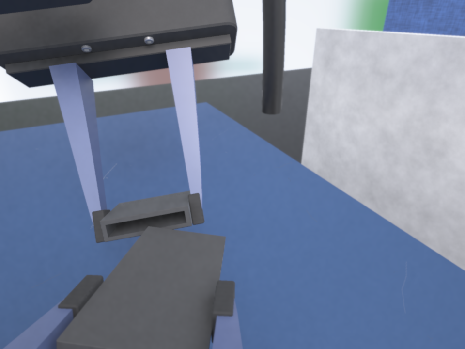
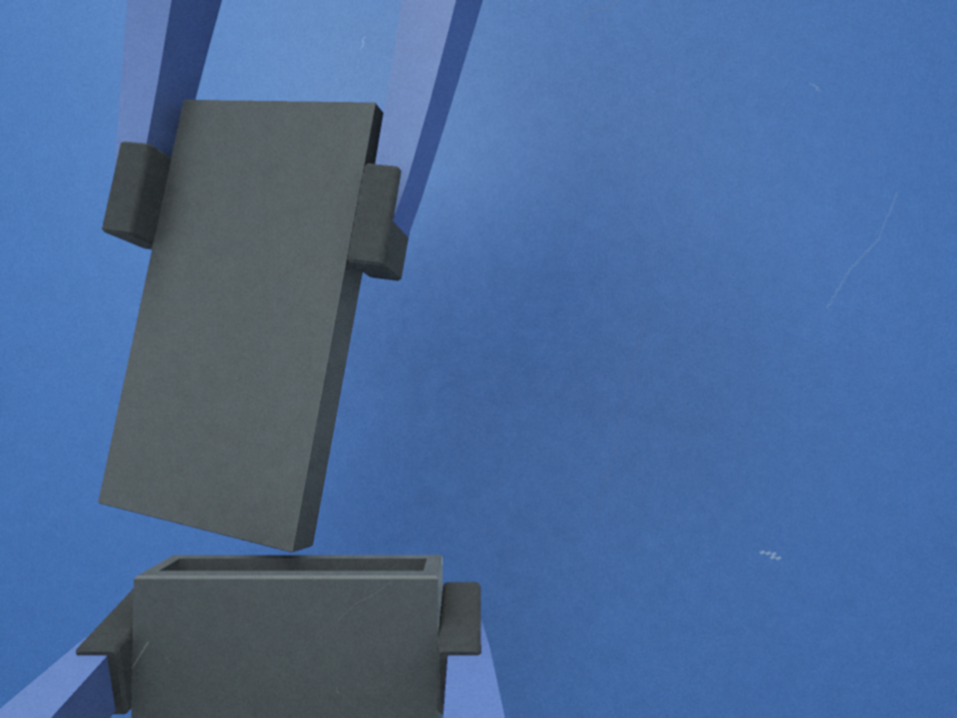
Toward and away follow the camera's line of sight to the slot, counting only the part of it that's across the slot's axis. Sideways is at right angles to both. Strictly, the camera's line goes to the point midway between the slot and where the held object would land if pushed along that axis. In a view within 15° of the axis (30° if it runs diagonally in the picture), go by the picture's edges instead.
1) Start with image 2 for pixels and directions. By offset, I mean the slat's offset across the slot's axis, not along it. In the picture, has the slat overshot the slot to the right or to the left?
It has overshot to the left.

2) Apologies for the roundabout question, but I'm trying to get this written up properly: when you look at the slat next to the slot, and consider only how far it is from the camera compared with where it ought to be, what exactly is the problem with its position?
It's too far from the camera

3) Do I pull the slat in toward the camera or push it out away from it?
Pull it in toward the camera, 16 mm.

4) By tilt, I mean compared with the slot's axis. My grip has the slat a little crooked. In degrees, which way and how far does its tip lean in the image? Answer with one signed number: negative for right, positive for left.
10°

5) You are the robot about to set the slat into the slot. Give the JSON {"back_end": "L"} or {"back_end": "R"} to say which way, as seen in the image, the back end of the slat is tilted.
{"back_end": "R"}
